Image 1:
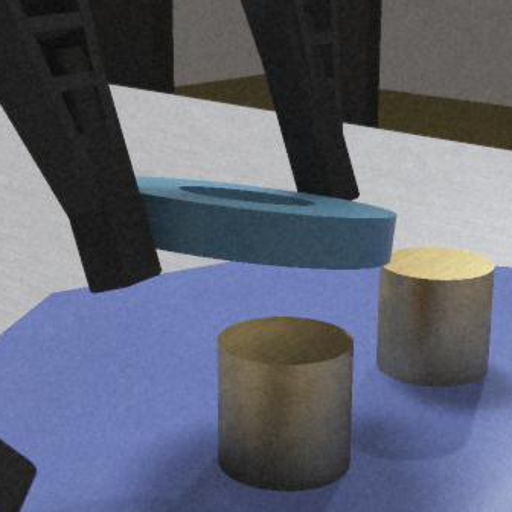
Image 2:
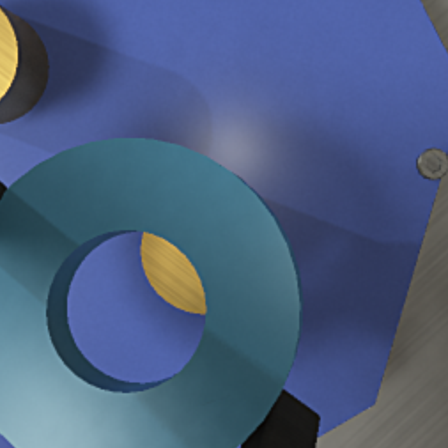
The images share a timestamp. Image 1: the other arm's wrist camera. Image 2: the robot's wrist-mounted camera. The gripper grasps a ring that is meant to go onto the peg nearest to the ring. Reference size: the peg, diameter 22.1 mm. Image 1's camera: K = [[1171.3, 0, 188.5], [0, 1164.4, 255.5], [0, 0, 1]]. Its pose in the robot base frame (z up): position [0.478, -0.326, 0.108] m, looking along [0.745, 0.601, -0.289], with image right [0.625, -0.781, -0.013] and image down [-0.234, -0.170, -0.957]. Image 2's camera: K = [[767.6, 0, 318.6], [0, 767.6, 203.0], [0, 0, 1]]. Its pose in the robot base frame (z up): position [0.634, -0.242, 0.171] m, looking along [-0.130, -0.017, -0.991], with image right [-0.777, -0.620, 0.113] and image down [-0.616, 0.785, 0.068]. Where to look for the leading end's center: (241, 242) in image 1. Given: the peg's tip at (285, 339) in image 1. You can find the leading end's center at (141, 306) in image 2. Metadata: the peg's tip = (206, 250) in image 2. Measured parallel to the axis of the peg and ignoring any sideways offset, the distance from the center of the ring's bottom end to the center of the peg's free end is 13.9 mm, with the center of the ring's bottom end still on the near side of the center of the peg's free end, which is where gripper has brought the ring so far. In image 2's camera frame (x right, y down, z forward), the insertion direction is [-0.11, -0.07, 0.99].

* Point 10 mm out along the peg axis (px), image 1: (285, 281)
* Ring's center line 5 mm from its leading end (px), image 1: (245, 213)
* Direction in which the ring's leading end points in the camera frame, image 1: [-0.11, 0.98, 0.13]
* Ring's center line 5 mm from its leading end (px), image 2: (131, 309)
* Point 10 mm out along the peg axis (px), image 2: (204, 258)
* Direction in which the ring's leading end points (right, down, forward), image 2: [0.04, 0.06, 1.00]
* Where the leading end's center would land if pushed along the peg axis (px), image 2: (150, 290)
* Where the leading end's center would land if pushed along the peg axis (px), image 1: (241, 320)

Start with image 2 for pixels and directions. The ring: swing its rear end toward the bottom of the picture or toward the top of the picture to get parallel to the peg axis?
Down

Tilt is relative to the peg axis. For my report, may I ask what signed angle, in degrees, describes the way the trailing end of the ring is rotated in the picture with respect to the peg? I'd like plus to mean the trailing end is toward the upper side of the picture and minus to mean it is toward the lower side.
+7°

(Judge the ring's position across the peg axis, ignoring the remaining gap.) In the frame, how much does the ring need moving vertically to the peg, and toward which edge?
7 mm, toward the top edge
